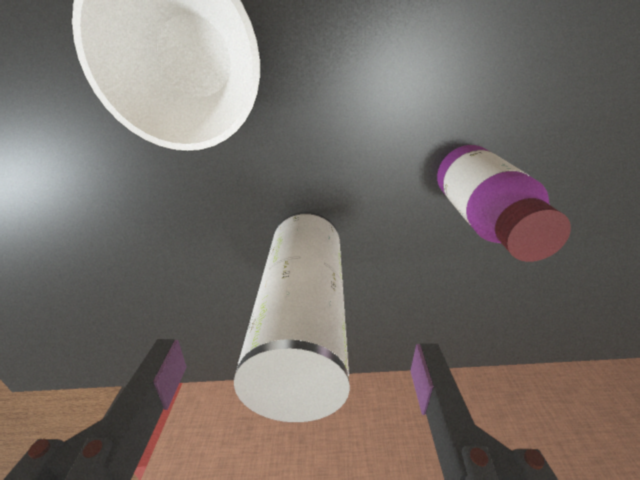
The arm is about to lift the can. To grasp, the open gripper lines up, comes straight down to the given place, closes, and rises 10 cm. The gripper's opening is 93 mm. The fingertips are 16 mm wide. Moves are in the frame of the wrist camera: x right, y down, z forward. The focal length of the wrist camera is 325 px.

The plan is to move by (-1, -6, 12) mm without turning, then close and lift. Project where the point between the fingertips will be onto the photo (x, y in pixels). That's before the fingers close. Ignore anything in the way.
(297, 332)

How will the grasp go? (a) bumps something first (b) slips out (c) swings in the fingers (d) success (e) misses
b
